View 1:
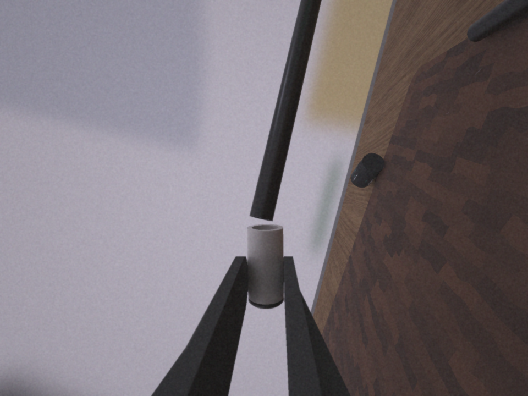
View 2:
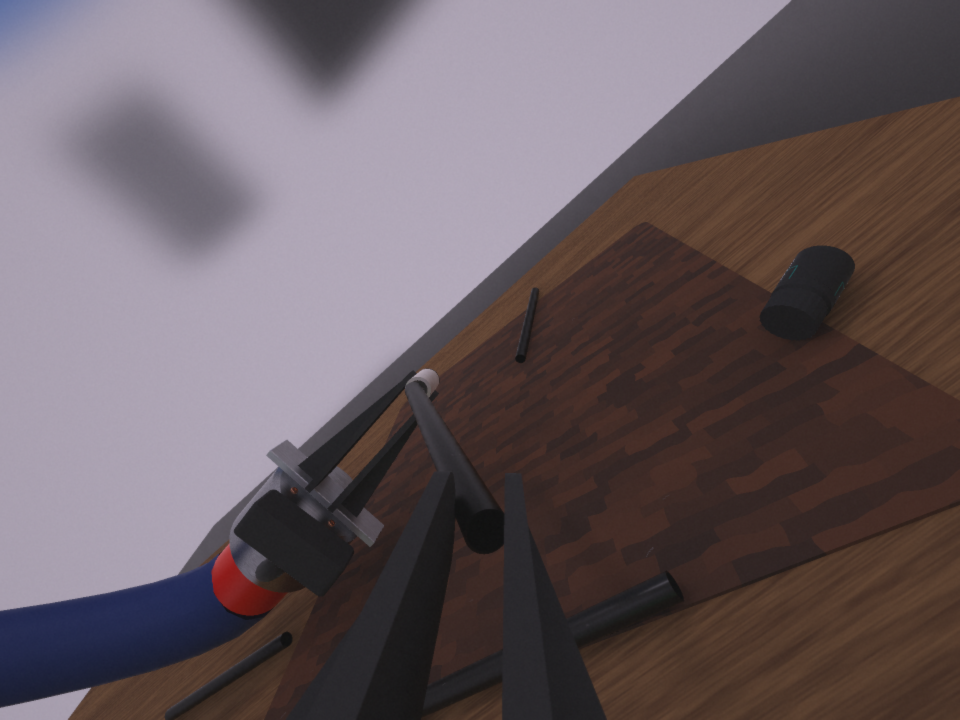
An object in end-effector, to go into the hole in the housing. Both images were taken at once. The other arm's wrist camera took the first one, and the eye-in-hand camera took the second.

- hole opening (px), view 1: (265,227)
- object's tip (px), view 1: (261,218)
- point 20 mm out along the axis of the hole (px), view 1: (264,182)
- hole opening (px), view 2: (418,389)
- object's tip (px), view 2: (413,390)
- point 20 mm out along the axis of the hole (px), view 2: (410,397)
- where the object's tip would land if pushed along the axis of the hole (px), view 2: (415,389)
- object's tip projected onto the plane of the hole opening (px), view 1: (261,227)
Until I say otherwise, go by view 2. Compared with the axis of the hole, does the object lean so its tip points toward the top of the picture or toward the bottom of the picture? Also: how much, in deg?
0.9° down
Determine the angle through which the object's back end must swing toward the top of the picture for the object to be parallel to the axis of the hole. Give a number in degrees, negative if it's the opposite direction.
-0.9
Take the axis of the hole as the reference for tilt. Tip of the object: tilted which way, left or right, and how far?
18.2° to the left
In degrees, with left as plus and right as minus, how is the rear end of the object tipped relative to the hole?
-18.2°
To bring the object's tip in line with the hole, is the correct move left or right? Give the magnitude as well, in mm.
2 mm right
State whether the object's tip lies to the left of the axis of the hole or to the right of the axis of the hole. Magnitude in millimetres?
2 mm left
